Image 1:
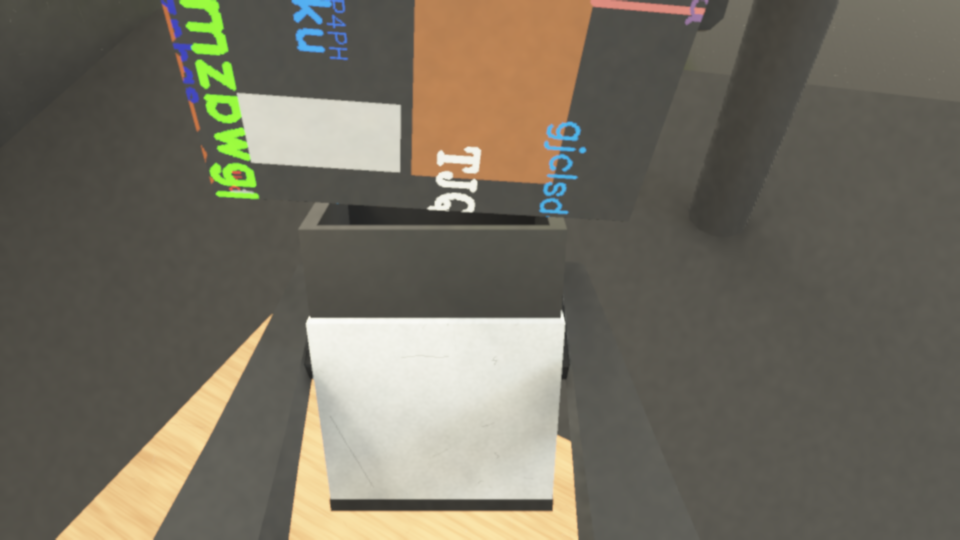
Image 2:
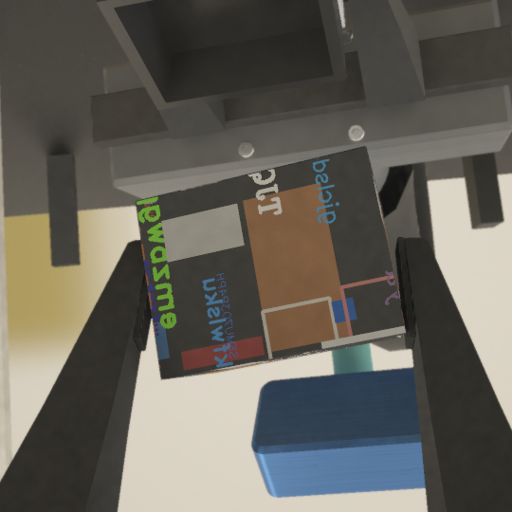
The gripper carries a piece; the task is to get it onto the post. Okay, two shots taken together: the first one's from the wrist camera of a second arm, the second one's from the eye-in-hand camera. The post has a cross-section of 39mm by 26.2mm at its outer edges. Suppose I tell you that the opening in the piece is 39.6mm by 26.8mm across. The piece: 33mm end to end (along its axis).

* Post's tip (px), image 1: (437, 198)
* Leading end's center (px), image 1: (431, 126)
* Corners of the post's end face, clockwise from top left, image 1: (333, 173), (549, 173), (567, 229), (298, 229)
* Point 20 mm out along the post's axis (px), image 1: (433, 71)
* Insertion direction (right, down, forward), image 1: [0.00, 0.89, 0.45]
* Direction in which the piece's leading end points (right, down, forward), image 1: [-0.09, 0.67, 0.74]
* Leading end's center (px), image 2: (267, 194)
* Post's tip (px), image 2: (230, 43)
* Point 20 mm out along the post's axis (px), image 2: (226, 127)
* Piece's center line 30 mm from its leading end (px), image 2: (294, 342)
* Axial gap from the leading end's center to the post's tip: 17.5 mm
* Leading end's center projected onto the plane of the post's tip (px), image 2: (267, 127)
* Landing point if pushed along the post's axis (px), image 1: (436, 258)

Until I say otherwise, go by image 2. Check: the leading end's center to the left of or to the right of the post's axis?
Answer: Right

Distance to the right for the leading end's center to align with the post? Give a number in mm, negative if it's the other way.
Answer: -7.6

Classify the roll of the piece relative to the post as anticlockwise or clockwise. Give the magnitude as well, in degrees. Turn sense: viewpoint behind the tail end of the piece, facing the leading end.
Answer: Anticlockwise, 1 degree

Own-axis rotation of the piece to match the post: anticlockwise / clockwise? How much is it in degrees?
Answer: Clockwise, 1 degree

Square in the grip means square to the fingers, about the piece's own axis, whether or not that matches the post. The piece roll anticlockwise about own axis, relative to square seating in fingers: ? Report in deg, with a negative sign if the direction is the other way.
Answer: 10

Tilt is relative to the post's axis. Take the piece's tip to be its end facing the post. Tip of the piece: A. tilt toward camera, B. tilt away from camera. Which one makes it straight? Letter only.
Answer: B

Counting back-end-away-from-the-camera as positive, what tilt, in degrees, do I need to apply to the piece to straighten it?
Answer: -19 degrees

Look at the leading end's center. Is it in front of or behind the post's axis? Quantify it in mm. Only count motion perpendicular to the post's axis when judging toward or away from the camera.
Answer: Behind, 21.9 mm
